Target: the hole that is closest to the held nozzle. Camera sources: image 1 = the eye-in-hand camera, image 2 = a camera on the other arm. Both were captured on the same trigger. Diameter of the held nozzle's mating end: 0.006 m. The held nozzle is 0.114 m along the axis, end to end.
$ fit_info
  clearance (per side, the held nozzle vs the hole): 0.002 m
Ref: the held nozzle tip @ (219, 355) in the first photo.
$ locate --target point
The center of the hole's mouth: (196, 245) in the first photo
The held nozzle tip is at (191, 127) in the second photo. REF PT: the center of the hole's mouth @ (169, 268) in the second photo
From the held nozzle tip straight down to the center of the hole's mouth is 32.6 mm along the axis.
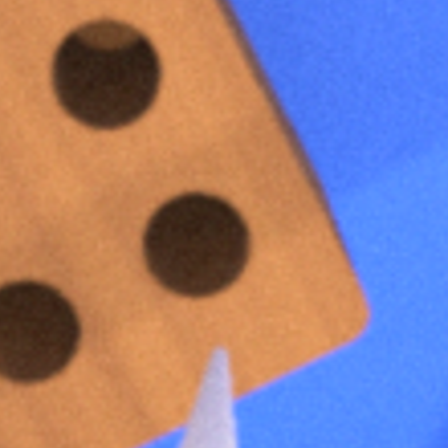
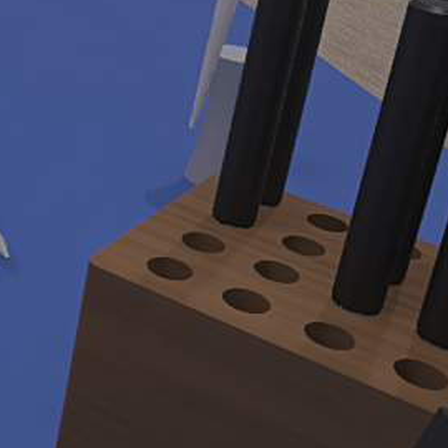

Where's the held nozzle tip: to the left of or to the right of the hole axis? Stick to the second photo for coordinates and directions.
left
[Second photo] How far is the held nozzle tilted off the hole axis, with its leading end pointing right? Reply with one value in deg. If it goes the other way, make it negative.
-4
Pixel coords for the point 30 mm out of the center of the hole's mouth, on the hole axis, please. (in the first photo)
(207, 332)
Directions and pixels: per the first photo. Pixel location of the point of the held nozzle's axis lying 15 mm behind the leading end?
(213, 406)
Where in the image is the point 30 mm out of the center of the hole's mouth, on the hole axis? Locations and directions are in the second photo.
(196, 140)
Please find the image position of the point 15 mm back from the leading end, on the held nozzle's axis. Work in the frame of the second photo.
(211, 59)
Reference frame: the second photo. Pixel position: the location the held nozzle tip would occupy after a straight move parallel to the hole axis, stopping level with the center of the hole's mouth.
(163, 266)
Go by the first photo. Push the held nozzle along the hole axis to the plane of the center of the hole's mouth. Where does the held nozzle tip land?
(205, 257)
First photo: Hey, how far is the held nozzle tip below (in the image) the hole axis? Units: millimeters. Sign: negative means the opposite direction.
+1.1
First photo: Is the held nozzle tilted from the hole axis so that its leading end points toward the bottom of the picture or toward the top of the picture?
down
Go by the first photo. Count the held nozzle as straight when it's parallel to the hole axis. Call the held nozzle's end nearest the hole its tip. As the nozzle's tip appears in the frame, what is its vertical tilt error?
Tip tilted down
